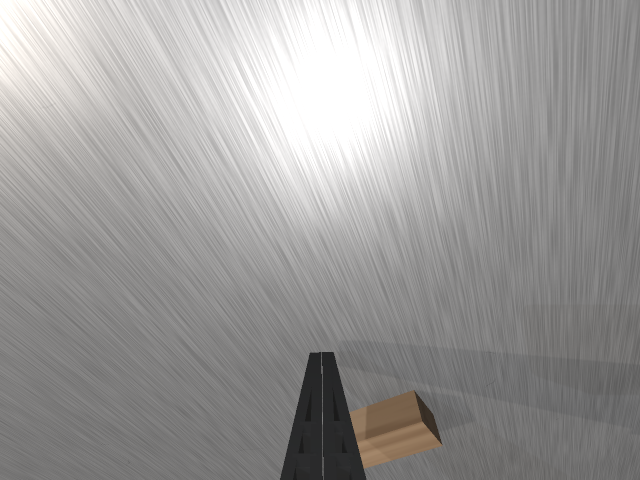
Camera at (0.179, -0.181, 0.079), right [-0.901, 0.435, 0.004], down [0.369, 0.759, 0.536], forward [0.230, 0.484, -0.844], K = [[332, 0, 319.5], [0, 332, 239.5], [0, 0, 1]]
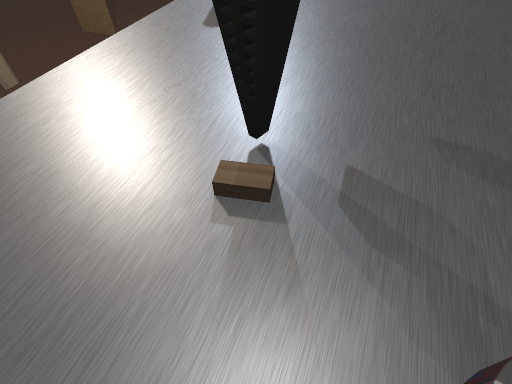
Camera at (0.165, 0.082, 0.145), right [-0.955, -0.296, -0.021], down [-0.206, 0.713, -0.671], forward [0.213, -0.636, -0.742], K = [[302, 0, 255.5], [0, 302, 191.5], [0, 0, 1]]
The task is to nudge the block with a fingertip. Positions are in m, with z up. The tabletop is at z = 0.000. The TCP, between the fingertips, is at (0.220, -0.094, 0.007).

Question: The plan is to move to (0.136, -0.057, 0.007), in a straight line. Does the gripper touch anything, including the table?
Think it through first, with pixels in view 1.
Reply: Path of the gripper's tip: (321, 365) to (598, 357)
Height above the table: 0.007 m to 0.007 m
Nothing is in the way.
Answer: No
